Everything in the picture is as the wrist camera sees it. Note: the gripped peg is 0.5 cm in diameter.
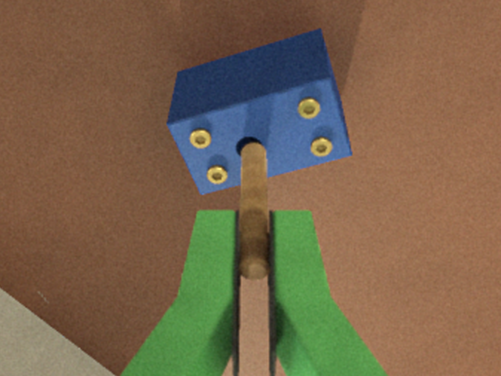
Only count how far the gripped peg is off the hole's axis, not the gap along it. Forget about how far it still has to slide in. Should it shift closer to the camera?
Yes
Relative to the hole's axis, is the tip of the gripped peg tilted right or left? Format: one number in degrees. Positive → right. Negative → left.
-0.3
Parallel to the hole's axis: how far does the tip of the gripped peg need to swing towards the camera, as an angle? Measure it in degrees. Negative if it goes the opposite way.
-0.2
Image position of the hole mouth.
(249, 148)
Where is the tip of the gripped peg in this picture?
(253, 151)
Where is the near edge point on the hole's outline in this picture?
(249, 136)
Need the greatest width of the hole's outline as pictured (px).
27 px
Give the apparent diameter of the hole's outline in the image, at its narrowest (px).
23 px
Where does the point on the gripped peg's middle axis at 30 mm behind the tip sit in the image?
(254, 253)
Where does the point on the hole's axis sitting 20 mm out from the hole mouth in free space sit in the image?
(248, 210)
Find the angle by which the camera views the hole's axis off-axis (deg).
34.0°
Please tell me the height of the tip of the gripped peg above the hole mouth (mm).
0.2 mm
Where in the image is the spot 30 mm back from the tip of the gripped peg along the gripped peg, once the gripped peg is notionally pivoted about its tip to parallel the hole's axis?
(253, 253)
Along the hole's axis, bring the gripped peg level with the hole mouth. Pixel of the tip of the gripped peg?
(253, 151)
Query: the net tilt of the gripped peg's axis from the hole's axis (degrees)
0.4°
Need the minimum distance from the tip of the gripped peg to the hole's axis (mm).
1.2 mm
